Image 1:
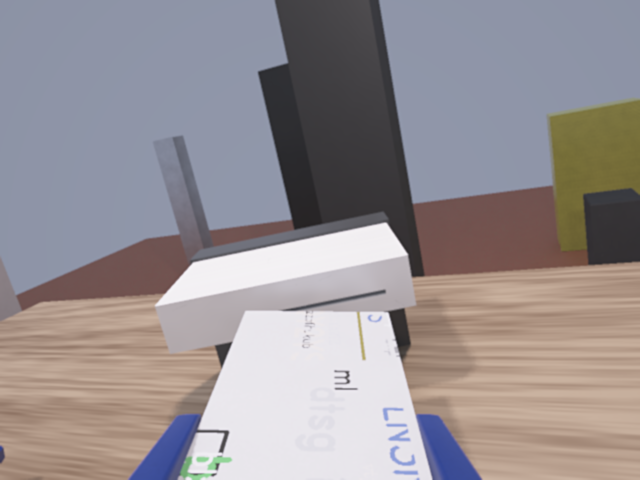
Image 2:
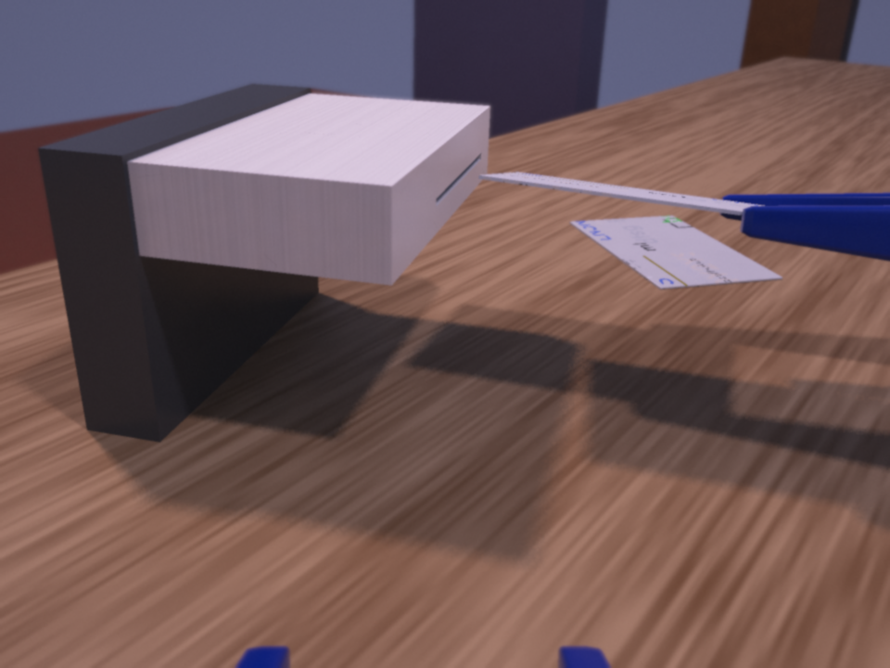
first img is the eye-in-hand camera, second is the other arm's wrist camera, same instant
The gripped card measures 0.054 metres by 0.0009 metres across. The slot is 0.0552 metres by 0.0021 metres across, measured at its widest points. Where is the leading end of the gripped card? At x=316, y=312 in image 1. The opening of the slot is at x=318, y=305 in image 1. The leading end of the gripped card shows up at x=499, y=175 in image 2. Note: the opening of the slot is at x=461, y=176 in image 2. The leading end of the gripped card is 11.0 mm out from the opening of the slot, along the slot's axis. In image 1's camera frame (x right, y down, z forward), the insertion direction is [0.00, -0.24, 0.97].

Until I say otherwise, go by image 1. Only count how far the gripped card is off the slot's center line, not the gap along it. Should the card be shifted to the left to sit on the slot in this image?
No
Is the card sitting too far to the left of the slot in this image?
Yes
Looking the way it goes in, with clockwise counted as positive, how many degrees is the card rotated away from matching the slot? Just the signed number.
+12
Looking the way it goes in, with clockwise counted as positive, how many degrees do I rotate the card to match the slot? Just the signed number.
-12
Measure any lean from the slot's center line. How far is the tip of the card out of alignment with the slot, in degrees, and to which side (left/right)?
2 degrees, right
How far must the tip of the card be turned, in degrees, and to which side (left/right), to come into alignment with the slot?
2 degrees, left
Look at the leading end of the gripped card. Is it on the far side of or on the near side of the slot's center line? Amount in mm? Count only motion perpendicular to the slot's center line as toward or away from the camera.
1.4 mm to the near side
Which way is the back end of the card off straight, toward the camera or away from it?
Away from the camera, by 3°.
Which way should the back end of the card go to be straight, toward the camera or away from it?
Toward the camera, by 3°.
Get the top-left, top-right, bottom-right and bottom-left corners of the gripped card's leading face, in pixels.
x=249, y=310, x=384, y=312, x=384, y=314, x=249, y=312
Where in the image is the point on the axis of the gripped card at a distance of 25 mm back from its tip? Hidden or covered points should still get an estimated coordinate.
x=314, y=345
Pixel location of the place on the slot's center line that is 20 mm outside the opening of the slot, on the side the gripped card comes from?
x=318, y=325
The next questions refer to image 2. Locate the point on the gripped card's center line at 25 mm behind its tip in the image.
x=590, y=187
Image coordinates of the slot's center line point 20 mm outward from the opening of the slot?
x=532, y=183
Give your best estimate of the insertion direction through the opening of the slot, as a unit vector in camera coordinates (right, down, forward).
[-0.97, -0.13, 0.21]
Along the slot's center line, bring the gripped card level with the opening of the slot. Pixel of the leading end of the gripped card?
x=460, y=171
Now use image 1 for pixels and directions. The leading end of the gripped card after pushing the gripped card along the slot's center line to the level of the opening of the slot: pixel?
x=316, y=301
